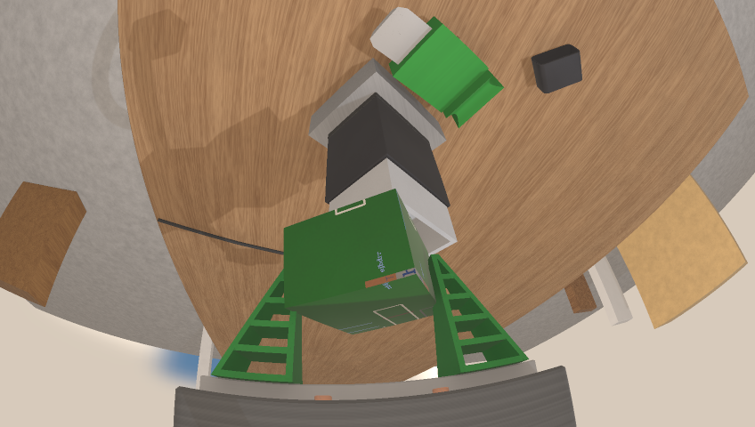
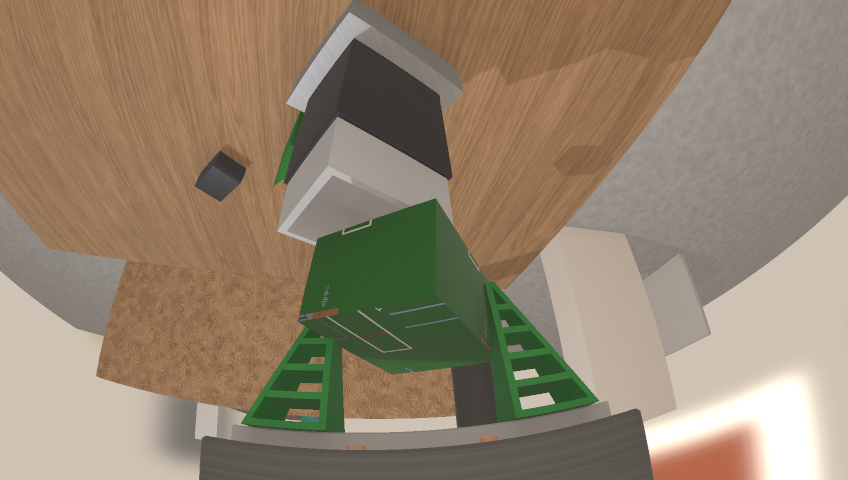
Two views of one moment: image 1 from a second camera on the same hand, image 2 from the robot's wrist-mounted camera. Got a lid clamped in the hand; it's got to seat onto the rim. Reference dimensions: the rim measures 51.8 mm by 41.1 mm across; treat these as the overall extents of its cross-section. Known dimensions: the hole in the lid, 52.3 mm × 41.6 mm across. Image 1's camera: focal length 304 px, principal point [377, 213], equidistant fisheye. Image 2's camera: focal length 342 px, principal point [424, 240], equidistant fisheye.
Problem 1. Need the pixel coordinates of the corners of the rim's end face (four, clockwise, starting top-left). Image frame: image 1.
[328, 240], [393, 195], [457, 241], [397, 273]
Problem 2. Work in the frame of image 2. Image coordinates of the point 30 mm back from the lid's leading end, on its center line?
[408, 338]
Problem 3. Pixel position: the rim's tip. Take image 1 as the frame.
[396, 241]
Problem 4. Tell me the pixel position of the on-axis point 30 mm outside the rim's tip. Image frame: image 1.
[404, 296]
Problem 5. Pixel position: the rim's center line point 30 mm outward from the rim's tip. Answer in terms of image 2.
[360, 306]
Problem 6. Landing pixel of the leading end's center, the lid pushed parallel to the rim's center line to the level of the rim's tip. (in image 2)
[410, 245]
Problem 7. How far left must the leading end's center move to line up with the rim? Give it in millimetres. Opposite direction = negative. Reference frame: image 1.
-14.5
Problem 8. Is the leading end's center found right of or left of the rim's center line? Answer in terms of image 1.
left
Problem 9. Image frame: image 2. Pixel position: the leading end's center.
[411, 264]
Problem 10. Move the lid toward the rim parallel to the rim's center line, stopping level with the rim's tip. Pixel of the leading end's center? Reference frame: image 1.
[363, 225]
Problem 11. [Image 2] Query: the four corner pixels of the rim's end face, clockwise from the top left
[327, 166], [453, 227], [387, 270], [276, 231]
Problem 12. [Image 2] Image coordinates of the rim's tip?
[363, 229]
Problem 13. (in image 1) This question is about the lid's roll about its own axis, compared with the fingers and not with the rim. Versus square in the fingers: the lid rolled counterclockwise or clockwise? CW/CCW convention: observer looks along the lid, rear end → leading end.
counterclockwise
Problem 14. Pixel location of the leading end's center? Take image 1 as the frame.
[364, 241]
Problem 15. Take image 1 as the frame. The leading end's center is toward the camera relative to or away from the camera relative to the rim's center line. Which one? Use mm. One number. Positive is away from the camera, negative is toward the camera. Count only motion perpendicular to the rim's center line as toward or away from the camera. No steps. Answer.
-15.3
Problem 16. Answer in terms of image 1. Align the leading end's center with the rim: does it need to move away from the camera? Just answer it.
yes
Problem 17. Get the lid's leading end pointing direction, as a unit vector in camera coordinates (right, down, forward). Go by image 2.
[0.02, -0.78, 0.62]
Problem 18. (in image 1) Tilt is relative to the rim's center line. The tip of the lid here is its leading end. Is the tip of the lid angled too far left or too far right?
Too far left
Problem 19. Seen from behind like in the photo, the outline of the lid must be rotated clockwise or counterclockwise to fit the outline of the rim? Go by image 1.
counterclockwise
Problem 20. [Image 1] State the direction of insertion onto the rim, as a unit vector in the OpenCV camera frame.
[-0.09, -0.76, 0.64]
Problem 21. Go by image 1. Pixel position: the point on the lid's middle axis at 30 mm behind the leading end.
[375, 306]
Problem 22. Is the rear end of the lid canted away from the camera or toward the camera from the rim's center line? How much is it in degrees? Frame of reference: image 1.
away, 6 degrees
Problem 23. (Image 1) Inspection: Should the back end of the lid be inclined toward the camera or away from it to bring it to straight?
The back end should be inclined 6° toward the camera.
